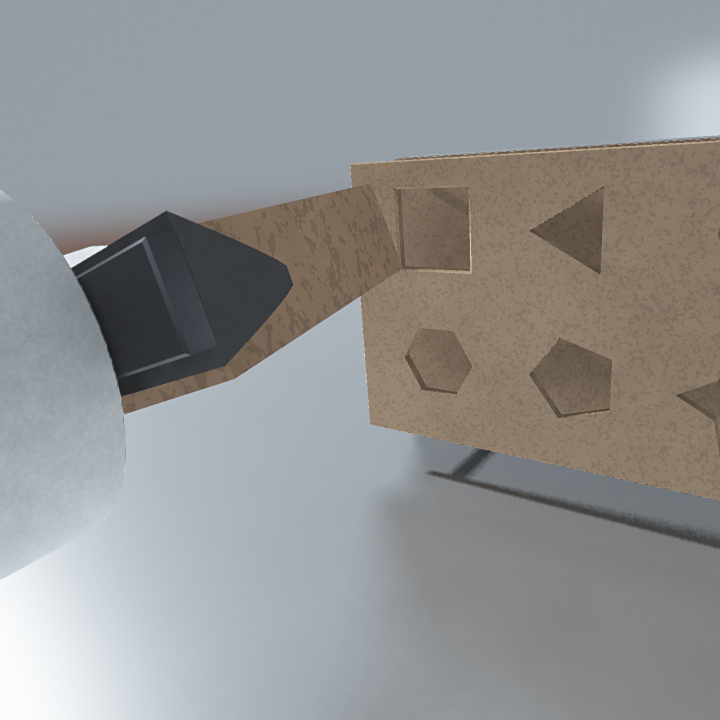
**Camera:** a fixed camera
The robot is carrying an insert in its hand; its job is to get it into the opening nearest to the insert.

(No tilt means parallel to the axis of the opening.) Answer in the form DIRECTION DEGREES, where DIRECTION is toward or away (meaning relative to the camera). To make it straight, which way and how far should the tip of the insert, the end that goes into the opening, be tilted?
toward 15

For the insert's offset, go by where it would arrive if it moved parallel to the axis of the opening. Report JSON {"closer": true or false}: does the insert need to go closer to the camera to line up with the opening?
{"closer": true}

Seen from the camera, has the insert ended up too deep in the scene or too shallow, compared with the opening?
Too deep

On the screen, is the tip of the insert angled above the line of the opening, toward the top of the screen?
Yes

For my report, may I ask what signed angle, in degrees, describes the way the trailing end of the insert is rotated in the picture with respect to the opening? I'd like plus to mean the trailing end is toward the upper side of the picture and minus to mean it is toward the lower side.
-3°

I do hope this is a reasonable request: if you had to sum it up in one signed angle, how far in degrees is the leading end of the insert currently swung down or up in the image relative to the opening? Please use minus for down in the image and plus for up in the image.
+3°

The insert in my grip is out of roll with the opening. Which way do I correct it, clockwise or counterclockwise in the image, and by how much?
Clockwise, by 19°.

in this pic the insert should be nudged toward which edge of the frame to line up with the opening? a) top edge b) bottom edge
b
